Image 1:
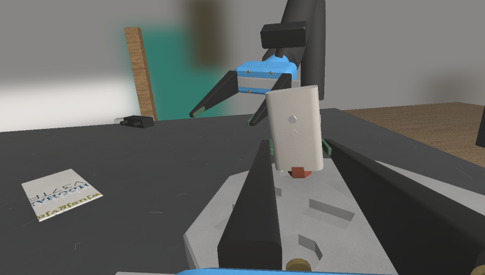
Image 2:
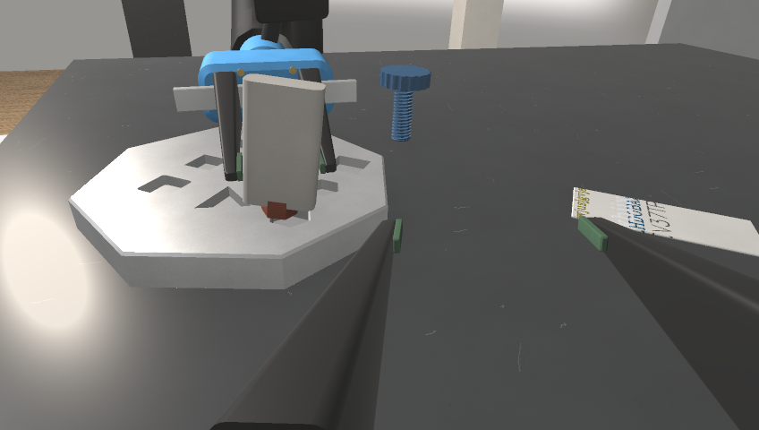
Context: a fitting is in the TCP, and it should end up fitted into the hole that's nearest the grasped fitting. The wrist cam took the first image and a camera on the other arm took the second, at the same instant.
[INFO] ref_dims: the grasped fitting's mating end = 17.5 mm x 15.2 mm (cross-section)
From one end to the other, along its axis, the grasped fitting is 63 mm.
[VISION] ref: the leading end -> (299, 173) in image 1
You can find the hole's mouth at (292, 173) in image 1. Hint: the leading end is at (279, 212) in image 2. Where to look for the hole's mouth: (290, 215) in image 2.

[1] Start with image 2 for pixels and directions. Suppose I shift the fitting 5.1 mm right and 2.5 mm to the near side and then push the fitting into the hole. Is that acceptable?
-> Not yet. Swing the fitting's back end 6 degrees left, pivoting on its leading end. Roll it 20 degrees clockwise, as seen from its back end. Then make that move, and guide it straight in.
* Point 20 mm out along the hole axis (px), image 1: (292, 148)
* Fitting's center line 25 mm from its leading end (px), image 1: (296, 142)
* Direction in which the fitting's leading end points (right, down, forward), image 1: [0.17, 0.94, 0.29]
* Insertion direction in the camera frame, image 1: [0.07, 0.95, 0.29]
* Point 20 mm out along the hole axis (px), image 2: (288, 178)
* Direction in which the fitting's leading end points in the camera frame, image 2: [-0.14, 0.88, 0.46]
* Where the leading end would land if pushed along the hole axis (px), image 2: (279, 213)
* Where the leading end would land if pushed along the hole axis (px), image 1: (299, 174)
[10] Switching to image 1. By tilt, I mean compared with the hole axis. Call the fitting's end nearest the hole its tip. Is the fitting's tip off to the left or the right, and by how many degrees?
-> The right, 6°
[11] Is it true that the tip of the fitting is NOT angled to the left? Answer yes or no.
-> yes
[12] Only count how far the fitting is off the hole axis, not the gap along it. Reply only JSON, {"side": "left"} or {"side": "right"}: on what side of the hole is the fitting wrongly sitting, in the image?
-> {"side": "right"}
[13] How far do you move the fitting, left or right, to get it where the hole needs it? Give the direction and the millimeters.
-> 5.3 mm left
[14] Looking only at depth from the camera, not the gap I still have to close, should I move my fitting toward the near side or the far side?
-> Toward the far side.
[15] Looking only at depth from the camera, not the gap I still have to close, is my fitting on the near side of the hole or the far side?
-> It's on the near side.
